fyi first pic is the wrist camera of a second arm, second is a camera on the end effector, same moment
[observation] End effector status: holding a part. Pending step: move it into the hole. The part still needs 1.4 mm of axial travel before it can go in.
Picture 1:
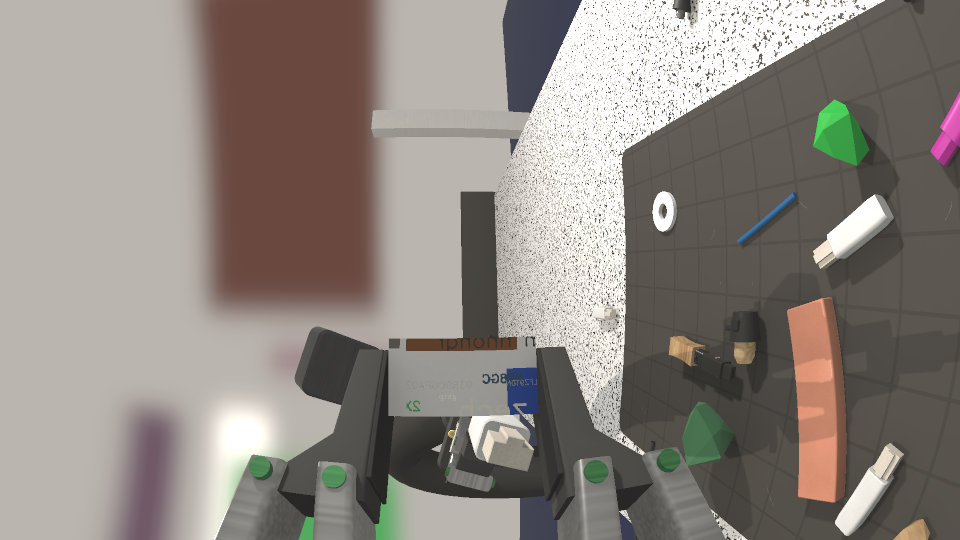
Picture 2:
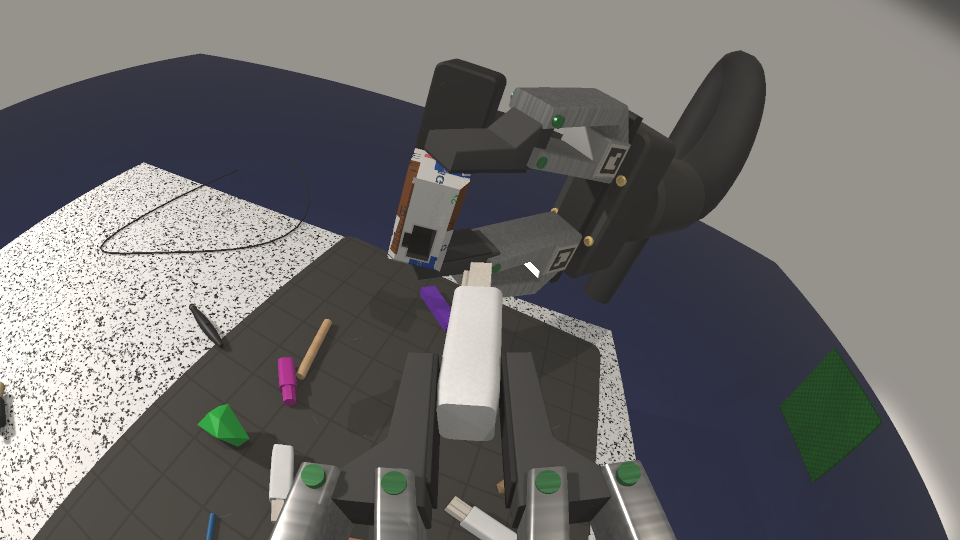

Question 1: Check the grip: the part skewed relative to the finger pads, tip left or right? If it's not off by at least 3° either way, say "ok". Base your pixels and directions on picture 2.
Right

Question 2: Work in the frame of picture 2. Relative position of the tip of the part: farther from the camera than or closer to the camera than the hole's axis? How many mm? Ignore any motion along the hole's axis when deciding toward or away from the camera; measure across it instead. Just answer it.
Farther, 10.6 mm

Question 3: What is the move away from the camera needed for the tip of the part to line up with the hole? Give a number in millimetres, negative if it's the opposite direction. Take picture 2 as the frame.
-10.6

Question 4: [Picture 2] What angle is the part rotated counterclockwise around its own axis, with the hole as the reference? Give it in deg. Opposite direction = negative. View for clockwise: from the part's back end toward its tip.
+17

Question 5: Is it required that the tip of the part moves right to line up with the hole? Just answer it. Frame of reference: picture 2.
No

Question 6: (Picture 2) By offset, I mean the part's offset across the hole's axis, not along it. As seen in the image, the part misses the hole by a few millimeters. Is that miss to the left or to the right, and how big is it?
To the right, 19.6 mm

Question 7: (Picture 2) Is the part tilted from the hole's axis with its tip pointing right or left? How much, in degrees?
Right, 5°

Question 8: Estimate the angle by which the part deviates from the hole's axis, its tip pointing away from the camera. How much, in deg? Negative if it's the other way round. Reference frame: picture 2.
+4

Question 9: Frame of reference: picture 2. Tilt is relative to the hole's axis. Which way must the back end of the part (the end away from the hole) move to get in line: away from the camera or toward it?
Away from the camera
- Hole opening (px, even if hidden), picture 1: (486, 379)
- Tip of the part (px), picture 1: (511, 456)
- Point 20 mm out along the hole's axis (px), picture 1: (483, 381)
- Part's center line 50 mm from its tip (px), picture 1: (490, 423)
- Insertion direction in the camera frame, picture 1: [0.04, -0.29, -0.95]
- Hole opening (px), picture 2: (421, 243)
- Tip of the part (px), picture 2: (481, 277)
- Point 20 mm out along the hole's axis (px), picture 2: (413, 285)
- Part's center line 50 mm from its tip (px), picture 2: (468, 403)
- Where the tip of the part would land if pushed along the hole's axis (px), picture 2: (481, 274)
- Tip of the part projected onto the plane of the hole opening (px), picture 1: (511, 457)
